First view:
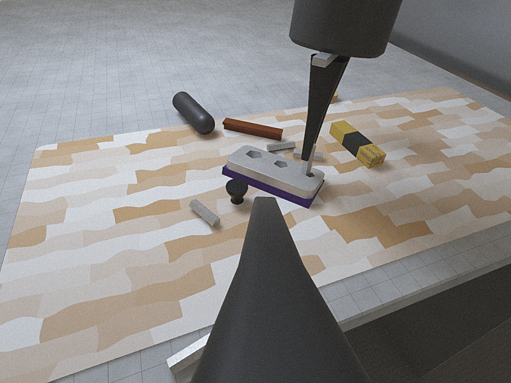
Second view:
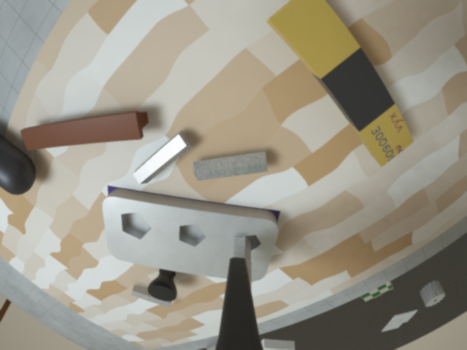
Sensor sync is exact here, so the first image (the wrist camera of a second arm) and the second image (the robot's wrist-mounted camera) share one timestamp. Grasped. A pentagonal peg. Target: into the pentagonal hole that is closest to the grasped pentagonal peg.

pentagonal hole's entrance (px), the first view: (309, 174)
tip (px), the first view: (305, 171)
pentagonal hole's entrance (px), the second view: (250, 242)
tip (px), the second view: (241, 242)
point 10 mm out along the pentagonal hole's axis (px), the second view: (251, 253)
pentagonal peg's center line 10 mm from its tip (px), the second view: (241, 254)
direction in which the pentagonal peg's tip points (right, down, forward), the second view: [0.03, -0.52, 0.85]
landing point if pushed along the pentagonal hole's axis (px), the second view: (241, 241)
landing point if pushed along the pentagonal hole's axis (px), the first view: (305, 172)
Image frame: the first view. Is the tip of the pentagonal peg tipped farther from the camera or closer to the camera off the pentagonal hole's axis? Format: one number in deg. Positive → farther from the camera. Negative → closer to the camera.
8.5
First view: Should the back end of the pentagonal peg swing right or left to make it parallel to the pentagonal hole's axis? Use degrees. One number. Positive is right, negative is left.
1.9
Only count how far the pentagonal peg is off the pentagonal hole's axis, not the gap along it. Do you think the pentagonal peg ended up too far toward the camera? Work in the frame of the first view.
No
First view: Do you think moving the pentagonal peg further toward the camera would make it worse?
No
